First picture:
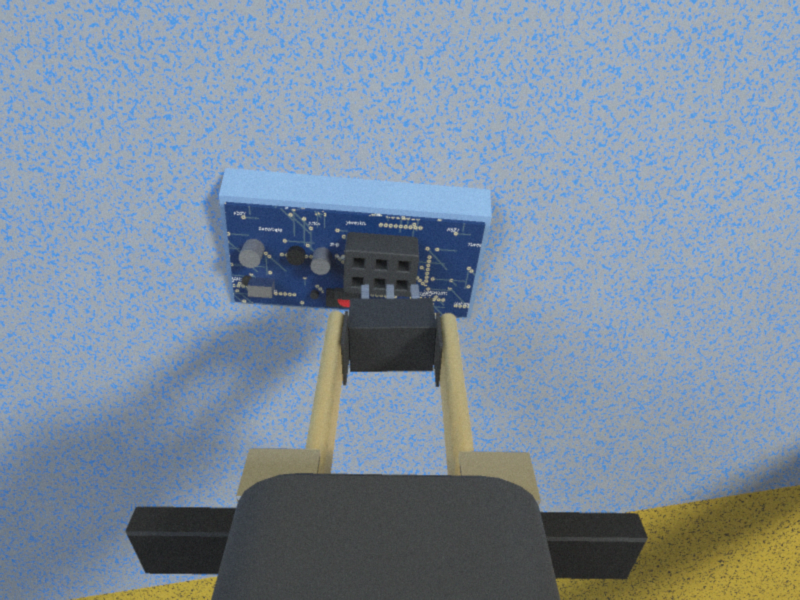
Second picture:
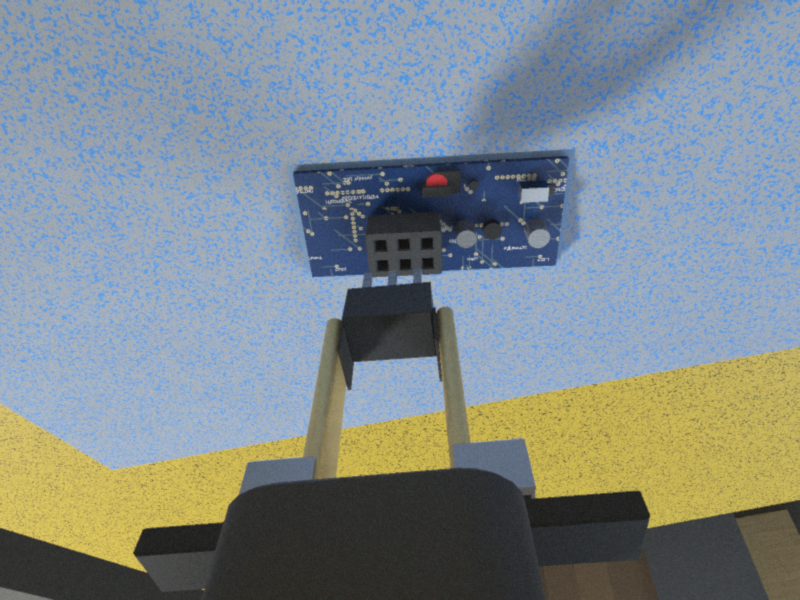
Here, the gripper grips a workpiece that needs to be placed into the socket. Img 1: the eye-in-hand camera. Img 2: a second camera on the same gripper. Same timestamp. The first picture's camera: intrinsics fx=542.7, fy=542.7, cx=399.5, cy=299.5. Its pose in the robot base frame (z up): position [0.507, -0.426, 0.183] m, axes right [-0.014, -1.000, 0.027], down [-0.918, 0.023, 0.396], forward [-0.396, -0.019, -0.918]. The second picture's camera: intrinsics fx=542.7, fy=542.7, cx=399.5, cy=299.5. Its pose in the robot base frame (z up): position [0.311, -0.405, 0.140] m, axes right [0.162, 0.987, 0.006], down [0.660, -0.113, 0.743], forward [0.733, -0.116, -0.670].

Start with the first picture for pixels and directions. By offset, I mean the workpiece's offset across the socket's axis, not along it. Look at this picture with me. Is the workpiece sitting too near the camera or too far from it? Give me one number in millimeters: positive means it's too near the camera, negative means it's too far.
+1 mm

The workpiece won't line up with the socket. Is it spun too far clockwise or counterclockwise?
It's spun 3.9° too far counterclockwise.

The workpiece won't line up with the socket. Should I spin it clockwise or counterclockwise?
Spin it 3.9° clockwise.

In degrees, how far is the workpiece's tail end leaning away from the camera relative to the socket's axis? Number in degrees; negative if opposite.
-0.7

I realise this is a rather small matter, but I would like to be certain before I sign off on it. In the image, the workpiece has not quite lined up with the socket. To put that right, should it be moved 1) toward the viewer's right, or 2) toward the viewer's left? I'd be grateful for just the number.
2
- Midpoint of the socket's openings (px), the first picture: (380, 274)
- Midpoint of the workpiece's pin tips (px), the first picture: (389, 297)
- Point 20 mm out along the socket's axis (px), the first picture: (379, 308)
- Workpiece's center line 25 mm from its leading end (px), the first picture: (391, 346)
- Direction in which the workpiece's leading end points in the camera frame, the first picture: [-0.04, -0.57, 0.82]
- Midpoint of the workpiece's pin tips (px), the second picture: (394, 284)
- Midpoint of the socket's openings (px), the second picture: (404, 254)
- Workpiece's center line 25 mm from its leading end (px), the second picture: (390, 333)
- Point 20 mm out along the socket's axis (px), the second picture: (404, 287)
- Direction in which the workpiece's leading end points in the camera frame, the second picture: [0.04, -0.60, 0.80]
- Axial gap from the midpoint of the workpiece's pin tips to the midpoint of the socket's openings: 16 mm
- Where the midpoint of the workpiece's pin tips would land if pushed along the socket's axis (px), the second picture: (395, 258)
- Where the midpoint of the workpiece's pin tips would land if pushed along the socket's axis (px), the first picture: (390, 272)
